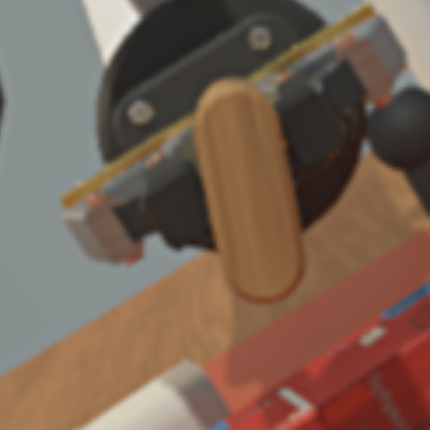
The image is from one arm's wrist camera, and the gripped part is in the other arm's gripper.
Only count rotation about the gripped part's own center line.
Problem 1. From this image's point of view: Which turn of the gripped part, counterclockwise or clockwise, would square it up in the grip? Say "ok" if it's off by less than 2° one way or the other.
Counterclockwise
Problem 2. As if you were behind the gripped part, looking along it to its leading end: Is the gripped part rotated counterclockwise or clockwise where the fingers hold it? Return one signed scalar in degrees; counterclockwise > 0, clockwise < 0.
21
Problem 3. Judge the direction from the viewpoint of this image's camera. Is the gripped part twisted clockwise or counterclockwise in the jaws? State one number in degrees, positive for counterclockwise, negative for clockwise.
-21
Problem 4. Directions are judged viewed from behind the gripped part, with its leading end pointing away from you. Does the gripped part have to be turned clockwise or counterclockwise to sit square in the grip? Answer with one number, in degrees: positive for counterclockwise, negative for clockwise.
-21
